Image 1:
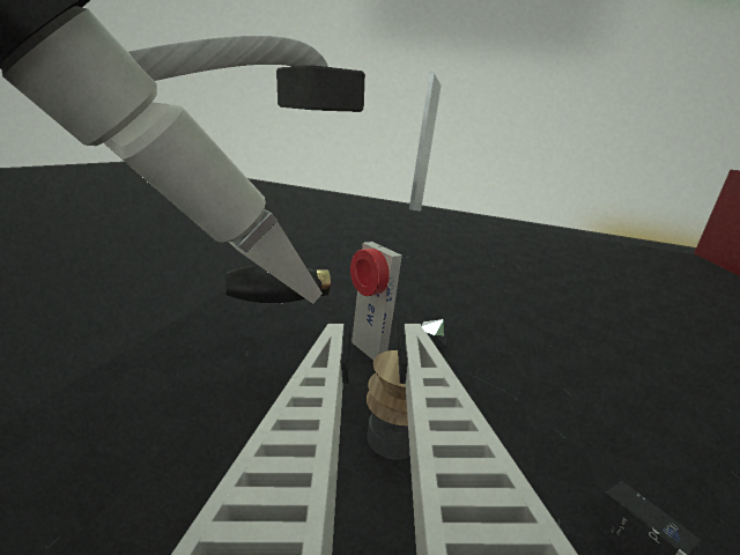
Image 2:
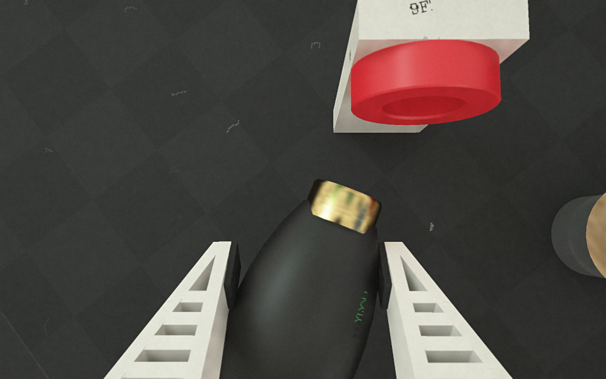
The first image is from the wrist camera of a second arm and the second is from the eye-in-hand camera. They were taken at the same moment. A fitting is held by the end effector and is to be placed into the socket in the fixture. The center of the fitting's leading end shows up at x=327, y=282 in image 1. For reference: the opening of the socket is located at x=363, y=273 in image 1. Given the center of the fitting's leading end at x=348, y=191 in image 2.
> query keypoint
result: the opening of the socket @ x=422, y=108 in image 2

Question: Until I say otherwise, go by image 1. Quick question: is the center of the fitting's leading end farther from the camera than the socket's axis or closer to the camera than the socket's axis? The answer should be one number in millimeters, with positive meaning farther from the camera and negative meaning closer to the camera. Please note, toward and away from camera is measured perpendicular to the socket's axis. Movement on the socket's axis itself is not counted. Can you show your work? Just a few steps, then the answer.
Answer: Image 1: tip at x=327, y=282, socket at x=363, y=273
Image 2: tip at x=348, y=191, socket at x=422, y=108
Let g be the gap along the axis, d the offset away from image 1's camera, and s the offset downward in image 1
s ≈ 2.8 mm
In image 1 it looks 27.8 mm out along the axis: 0.81 g + 0.59 d = 27.8
In image 2 it looks -19.6 mm across the axis (right is positive): -0.98 d + 0.18 s = -19.6
Solving: g = 19.4 mm, d = 20.5 mm
Final answer: 20.5
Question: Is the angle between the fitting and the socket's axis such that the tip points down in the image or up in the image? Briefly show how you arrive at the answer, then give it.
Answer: Tip at x=327, y=282
50 mm back along its center line: x=258, y=283
If it were straight, that would be at x=264, y=293
The difference has a component of 10.9 px up in the image
At about 1.44 px/mm, that's 10.9 / 1.44 = 7.6 mm
Its rear end leans asin(7.6 / 50) = 9° that way, so its tip points down in the image
Final answer: down
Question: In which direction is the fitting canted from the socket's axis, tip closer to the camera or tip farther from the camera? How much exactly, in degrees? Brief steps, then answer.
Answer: If it were straight, the fitting would be seen about 59° from end-on
It's seen about 79° from end-on
Its rear end leans 79 - 59 = 20° farther from the camera, so its tip points closer to the camera
Final answer: closer, 20°
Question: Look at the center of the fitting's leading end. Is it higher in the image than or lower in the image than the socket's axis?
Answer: lower
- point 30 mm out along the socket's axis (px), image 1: x=329, y=278
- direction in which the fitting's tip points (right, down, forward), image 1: [0.95, 0.00, 0.30]
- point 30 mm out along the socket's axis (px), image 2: x=425, y=232
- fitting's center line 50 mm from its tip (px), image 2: x=280, y=371
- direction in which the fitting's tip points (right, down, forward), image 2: [0.36, -0.93, 0.07]
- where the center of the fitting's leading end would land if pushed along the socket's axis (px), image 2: x=347, y=120
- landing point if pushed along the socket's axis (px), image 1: x=349, y=279
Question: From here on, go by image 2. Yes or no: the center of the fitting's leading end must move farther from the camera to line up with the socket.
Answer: no
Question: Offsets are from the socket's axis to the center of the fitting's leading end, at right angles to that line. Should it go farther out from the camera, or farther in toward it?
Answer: Farther in toward the camera, 8.1 mm.
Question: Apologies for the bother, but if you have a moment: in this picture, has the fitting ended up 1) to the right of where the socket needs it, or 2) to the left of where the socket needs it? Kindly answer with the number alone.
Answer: 2
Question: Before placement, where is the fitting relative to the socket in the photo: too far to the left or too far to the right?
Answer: It's too far to the left.
